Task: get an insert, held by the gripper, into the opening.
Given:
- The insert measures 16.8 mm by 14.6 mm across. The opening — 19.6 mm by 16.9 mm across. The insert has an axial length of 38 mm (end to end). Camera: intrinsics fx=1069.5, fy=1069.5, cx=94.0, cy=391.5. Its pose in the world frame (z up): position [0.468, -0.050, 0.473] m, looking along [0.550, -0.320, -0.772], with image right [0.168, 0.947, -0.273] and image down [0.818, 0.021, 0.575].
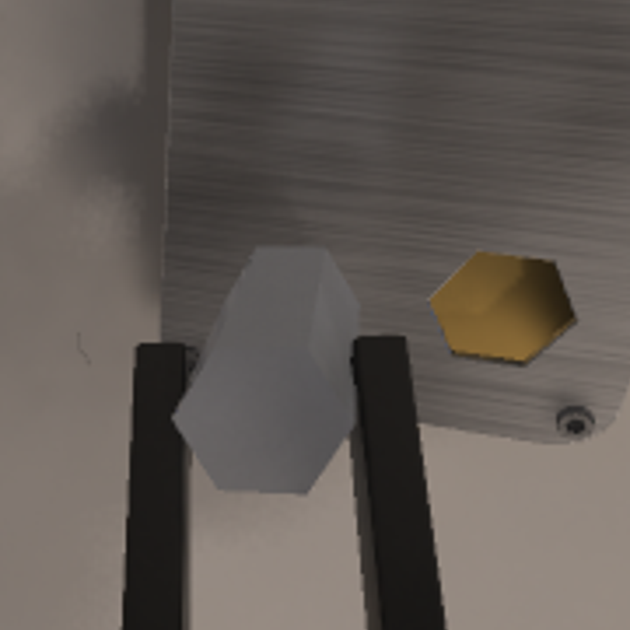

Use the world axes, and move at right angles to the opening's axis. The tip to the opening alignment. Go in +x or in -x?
+x
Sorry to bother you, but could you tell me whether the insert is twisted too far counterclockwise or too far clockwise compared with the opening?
Counterclockwise
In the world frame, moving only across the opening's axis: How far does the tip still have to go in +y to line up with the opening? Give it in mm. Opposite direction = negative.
25.5
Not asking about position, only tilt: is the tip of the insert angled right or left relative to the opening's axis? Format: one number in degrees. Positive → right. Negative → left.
-3
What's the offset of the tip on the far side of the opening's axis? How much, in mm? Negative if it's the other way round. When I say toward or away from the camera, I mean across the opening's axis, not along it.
-10.2
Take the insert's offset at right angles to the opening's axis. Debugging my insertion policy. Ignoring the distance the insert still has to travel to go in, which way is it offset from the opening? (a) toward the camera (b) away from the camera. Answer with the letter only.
a
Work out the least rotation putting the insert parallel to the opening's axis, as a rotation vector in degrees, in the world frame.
[4, 14, 0]
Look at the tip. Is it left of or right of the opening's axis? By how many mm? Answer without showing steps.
left, 26.6 mm
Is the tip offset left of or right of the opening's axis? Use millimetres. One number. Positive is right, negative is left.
-26.6
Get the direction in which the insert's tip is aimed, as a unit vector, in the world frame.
[0.24, -0.07, -0.97]
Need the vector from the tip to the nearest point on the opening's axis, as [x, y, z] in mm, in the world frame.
[12.6, 25.5, 0.0]
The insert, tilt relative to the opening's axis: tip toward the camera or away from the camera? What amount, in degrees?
away, 14°
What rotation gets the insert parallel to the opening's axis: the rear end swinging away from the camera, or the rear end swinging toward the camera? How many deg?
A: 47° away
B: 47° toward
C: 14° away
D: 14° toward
C
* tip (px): [290, 304]
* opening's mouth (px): [501, 311]
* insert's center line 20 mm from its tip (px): [277, 357]
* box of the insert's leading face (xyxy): [227, 247, 355, 359]
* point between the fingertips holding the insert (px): [268, 372]
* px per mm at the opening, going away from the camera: 6.3
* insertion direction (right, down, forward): [0.27, -0.57, 0.77]
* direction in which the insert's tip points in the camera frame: [0.24, -0.36, 0.90]
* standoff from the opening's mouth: 19.2 mm
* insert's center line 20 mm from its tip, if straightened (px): [266, 396]
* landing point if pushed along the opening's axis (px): [308, 233]
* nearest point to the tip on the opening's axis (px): [504, 390]
